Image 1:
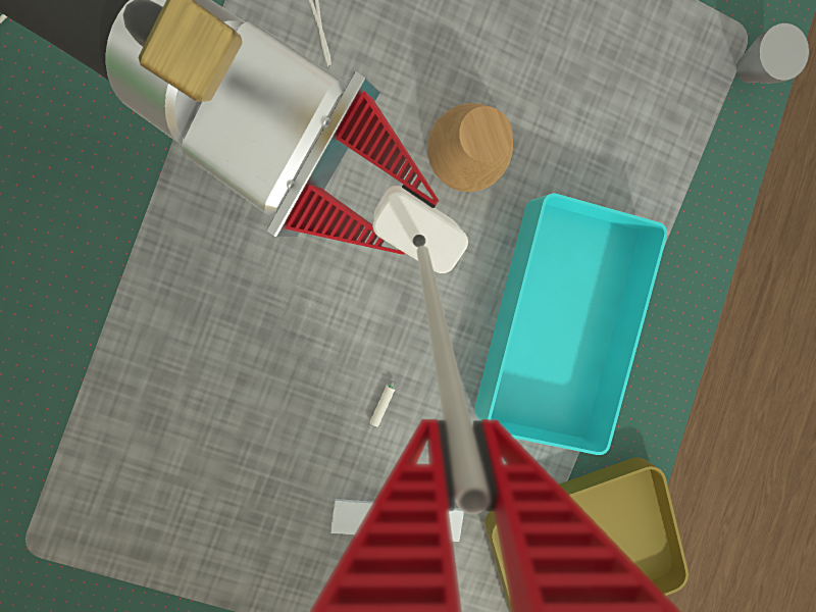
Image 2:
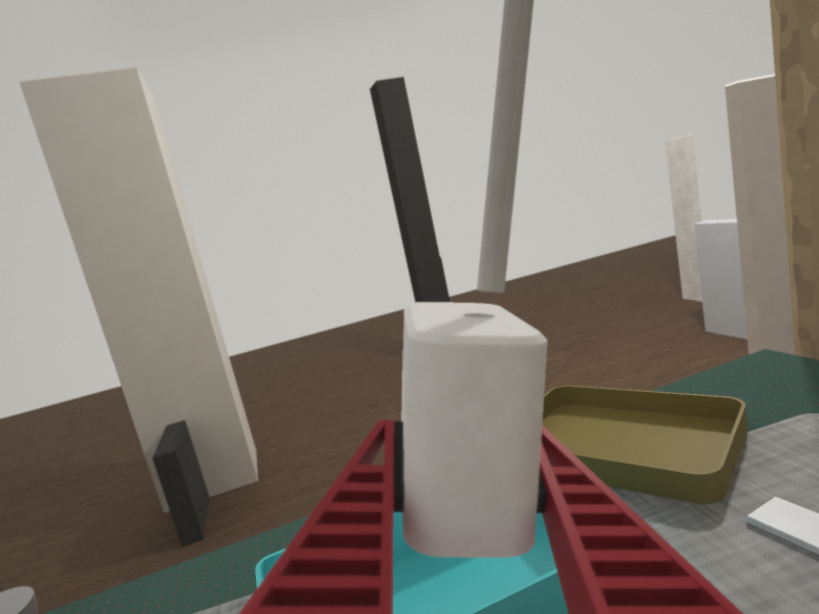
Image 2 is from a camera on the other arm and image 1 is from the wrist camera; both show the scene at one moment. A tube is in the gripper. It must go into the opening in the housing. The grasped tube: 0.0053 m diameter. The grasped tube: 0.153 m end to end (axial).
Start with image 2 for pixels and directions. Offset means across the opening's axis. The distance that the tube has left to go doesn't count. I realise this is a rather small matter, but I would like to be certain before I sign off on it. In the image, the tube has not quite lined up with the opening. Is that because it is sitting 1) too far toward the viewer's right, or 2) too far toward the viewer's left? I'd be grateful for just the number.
1
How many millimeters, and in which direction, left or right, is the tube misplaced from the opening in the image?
1.9 mm, right
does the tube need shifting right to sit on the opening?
no
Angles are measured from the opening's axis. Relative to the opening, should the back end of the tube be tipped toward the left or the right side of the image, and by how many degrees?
Toward the left side, 3 degrees
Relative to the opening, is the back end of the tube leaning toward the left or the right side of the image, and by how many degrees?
Toward the right side, 3 degrees
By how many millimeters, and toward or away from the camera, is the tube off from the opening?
3.5 mm away from the camera.
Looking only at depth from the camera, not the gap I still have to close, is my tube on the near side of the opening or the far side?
It's on the far side.
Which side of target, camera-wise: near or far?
Far.
